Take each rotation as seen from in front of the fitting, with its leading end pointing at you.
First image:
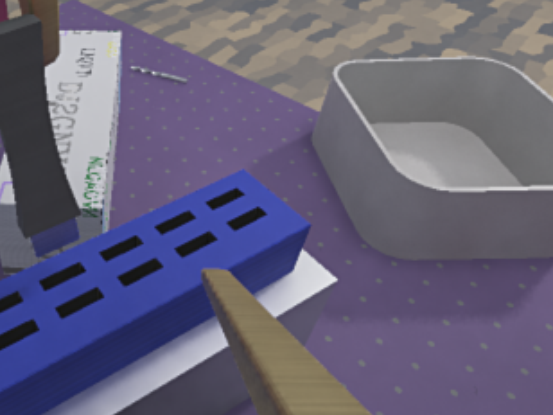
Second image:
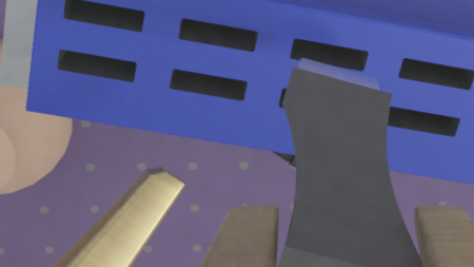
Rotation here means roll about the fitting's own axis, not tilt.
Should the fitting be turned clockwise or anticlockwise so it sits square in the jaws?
clockwise

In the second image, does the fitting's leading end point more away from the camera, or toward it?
away

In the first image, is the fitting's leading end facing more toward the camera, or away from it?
away
